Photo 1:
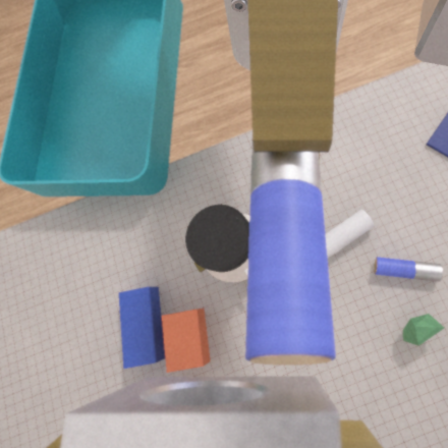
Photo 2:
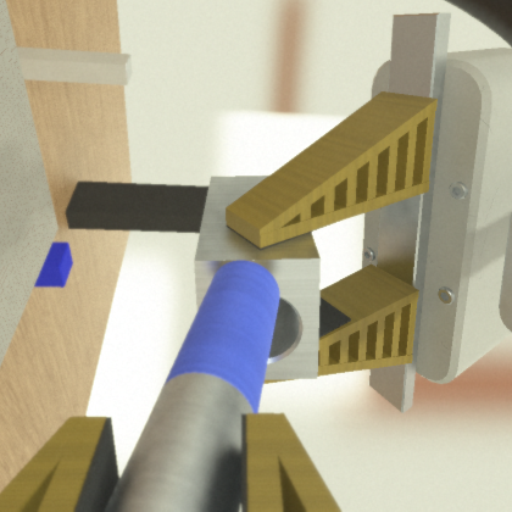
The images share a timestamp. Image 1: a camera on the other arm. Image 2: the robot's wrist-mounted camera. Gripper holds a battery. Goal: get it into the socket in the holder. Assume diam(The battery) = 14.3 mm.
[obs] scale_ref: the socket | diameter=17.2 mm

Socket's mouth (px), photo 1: [206, 391]
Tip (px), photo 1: [290, 361]
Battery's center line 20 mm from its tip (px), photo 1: [287, 243]
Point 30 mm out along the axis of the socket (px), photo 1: [215, 198]
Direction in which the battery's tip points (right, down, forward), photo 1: [0.00, 0.87, -0.50]
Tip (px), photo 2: [245, 290]
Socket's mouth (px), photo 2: [260, 329]
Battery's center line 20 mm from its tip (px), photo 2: [222, 362]
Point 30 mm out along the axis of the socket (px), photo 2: [269, 462]
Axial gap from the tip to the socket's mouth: 3.7 mm
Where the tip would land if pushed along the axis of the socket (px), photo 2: [245, 280]
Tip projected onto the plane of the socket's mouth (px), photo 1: [290, 386]
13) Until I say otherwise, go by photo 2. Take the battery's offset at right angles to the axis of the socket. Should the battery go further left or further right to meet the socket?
right
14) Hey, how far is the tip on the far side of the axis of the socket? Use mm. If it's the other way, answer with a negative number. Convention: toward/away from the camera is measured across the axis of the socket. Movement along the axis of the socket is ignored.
-12.6
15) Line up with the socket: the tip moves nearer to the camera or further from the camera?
Further
